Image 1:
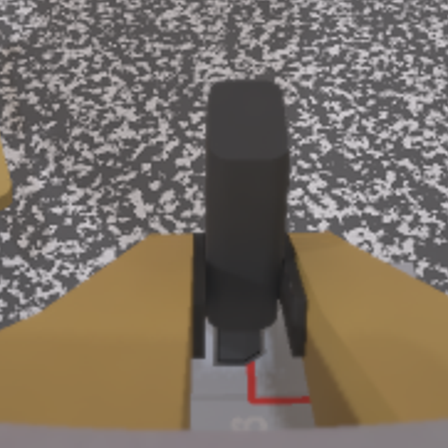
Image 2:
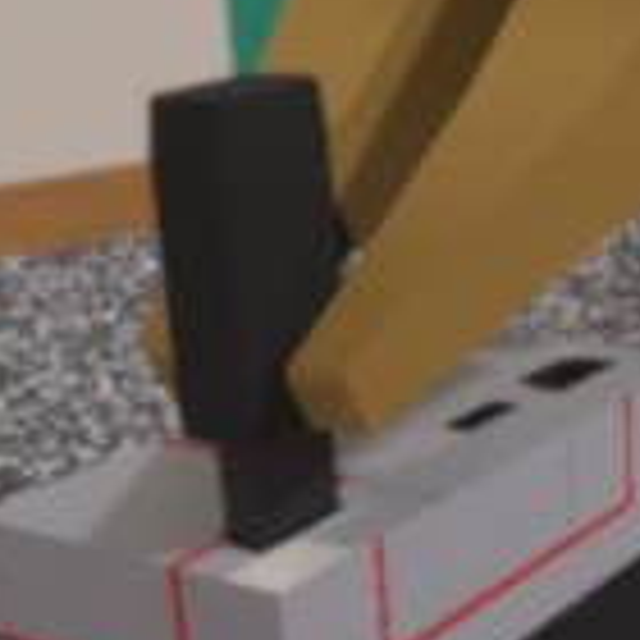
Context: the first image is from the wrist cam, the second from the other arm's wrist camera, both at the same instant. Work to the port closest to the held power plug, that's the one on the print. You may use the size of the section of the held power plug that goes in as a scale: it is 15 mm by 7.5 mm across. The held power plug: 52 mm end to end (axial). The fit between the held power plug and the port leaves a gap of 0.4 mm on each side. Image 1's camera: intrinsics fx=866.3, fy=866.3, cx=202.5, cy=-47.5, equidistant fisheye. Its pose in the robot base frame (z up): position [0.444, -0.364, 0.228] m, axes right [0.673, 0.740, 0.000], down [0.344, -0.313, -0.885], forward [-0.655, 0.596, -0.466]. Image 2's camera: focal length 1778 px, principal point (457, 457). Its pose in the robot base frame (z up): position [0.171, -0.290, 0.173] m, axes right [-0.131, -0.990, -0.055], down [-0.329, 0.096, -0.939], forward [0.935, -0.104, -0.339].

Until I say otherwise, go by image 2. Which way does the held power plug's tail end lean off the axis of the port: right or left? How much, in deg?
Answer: 0 degrees

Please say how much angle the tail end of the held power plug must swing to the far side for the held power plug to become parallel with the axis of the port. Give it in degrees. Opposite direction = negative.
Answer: 0
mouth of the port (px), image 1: (238, 330)
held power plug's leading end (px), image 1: (238, 329)
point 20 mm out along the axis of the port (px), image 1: (241, 261)
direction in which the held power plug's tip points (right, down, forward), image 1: [0.00, 0.89, 0.46]
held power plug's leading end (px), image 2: (277, 521)
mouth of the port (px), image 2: (276, 522)
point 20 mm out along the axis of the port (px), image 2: (261, 365)
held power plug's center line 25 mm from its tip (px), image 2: (257, 322)
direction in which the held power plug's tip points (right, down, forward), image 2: [0.06, 0.94, 0.34]
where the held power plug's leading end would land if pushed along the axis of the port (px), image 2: (277, 522)
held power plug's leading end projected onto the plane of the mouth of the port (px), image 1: (238, 330)
